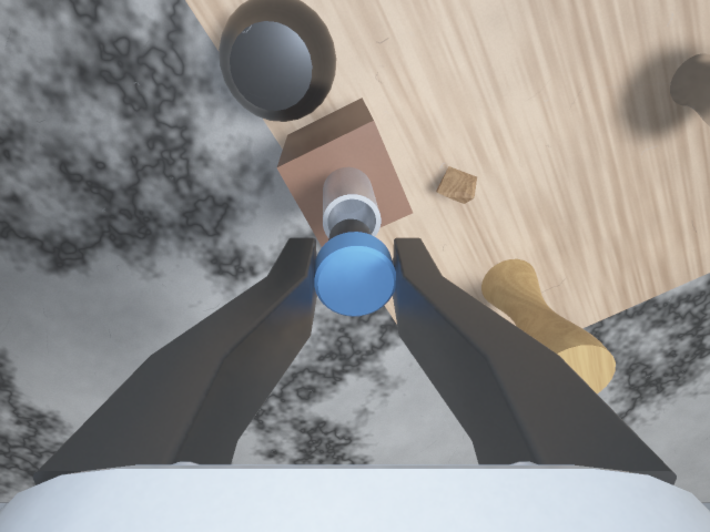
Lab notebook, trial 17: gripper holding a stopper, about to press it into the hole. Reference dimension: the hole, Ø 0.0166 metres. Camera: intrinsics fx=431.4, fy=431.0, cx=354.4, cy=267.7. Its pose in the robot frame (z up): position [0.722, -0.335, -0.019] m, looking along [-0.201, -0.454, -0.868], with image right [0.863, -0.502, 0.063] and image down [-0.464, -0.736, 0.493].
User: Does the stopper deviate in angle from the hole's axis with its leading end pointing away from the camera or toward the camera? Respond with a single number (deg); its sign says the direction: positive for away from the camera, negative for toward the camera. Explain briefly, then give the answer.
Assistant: If it were straight, the stopper would be seen about 26° from end-on
It's seen about 26° from end-on
Its back end leans 26 - 26 = 0°
Final answer: 0
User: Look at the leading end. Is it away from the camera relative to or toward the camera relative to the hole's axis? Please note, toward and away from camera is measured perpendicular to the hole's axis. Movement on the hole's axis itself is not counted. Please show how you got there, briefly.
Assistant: Leading end at (350, 238), hole at (351, 222)
Gap along the axis ≈ 7.0 mm
Pushed straight in, it lands at (349, 230)
Its miss has a component of 7.5 px away from the camera
Scale that way ≈ 2.68 px/mm
Offset = 7.5 / 2.68 = 2.8 mm
Final answer: away
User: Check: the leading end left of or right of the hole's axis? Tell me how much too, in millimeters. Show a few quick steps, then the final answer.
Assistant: Leading end at (350, 238), hole at (351, 222)
Gap along the axis ≈ 7.0 mm
Pushed straight in, it lands at (349, 230)
Its miss has a component of 3.6 px left
Scale that way ≈ 2.92 px/mm
Offset = 3.6 / 2.92 = 1.2 mm
Final answer: 1.2 mm left
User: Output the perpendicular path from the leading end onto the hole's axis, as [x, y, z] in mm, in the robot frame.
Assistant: [2.3, 2.1, 0.0]
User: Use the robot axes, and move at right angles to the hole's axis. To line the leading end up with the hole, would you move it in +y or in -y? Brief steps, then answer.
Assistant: Move right ≈ 1.2 mm, along [0.92, -0.40, 0.00]
Move away from the camera ≈ -2.8 mm, along [-0.40, -0.92, 0.00]
y: 1.2 × -0.4 + -2.8 × -0.92 = 2.1 mm
Final answer: +y
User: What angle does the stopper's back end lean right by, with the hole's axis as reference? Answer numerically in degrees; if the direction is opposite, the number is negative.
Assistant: 0
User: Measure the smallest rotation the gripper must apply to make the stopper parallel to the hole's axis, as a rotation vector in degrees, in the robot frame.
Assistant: [0, 0, 0]
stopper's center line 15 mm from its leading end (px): (353, 260)
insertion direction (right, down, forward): [-0.06, -0.49, 0.87]
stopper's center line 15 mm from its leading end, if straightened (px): (353, 260)
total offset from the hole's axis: 3.1 mm
